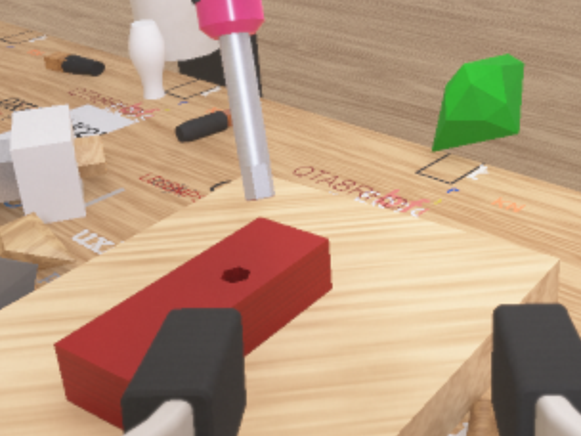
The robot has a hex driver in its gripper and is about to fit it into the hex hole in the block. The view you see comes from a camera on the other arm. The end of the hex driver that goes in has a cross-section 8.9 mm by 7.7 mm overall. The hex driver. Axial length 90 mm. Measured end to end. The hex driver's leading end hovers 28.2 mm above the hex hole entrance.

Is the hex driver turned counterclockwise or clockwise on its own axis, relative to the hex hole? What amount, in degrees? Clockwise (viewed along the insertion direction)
Hard to tell from this view: probably between 6.0° clockwise and 23.0° counterclockwise. A closer look or another angle would help.
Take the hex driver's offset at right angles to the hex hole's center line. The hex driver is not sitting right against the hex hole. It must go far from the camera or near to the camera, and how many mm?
Far from the camera, by 6.8 mm.
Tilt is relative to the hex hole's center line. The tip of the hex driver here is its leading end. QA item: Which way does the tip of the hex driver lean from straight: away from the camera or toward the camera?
The tip leans 23.7° toward the camera.
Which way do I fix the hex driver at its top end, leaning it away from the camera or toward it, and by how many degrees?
Toward the camera, 23.7°
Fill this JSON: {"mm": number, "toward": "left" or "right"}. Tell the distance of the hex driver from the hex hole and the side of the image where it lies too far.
{"mm": 9.8, "toward": "right"}
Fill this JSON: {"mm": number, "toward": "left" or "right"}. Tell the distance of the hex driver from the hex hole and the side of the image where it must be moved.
{"mm": 9.8, "toward": "left"}
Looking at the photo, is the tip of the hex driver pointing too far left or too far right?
It's pointing too far right.
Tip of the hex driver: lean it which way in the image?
Left
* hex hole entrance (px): [235, 274]
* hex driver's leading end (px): [260, 199]
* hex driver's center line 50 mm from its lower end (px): [232, 26]
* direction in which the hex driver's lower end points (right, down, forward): [0.16, 0.99, 0.04]
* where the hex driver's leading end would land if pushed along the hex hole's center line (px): [269, 282]
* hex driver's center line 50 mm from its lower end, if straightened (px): [243, 30]
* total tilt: 23.8°
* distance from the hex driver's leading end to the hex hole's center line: 11.9 mm
